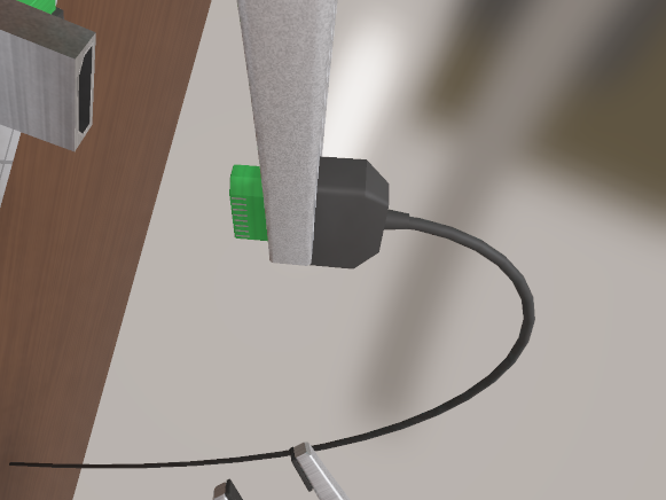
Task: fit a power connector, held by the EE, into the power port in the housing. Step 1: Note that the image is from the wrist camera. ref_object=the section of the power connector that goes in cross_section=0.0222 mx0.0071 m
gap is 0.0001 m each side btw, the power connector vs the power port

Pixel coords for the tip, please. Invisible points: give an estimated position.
(234, 207)
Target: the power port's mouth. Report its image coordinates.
(84, 95)
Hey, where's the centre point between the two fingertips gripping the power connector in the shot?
(296, 224)
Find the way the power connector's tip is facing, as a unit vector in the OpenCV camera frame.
[-0.99, -0.09, 0.09]
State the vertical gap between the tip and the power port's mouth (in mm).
41.4
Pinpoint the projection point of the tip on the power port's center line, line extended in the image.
(251, 159)
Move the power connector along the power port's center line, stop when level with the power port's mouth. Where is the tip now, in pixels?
(73, 148)
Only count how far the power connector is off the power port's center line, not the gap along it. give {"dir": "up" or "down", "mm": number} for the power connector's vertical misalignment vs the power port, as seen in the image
{"dir": "down", "mm": 12.5}
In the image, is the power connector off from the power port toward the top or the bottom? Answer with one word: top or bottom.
bottom
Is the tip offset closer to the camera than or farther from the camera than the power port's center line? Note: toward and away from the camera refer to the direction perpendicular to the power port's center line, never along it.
farther
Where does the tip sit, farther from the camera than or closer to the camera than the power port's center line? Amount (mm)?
3.6 mm farther
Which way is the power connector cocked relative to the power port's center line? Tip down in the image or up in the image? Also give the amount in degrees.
16 deg down
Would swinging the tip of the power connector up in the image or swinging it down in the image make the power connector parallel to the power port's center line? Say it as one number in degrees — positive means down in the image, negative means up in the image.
-16
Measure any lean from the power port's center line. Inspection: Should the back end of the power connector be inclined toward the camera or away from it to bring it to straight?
The back end should be inclined 12° away from the camera.
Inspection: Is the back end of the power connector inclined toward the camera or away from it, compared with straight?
The back end is inclined 12° toward the camera.
